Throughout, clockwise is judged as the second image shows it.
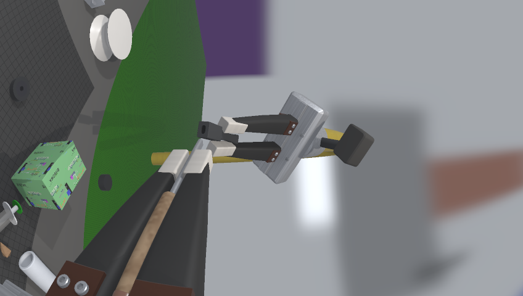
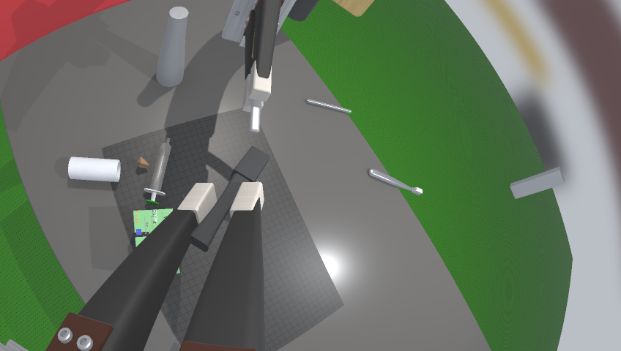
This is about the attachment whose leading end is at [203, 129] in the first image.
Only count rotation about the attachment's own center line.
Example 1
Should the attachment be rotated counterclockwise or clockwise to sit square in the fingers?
Counterclockwise

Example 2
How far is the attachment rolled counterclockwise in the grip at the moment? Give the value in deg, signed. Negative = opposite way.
-29
